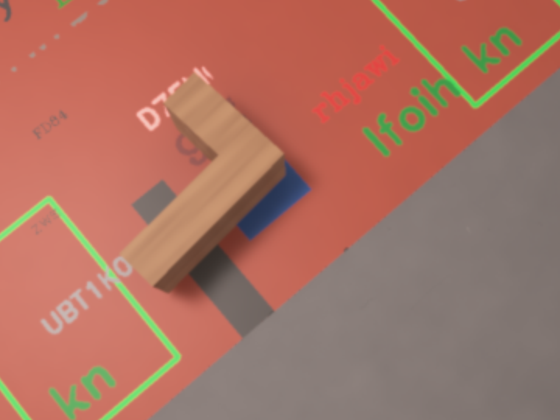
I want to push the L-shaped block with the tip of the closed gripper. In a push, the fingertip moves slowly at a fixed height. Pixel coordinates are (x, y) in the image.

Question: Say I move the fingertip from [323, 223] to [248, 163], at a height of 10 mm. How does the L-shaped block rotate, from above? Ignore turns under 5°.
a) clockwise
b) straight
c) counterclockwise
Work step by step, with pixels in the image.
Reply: In the image, it goes mostly left.
The center of mass is at [209, 185].
The push's line passes above the center of mass.
Pushing left, above the center of mass, turns it counterclockwise.
Answer: c
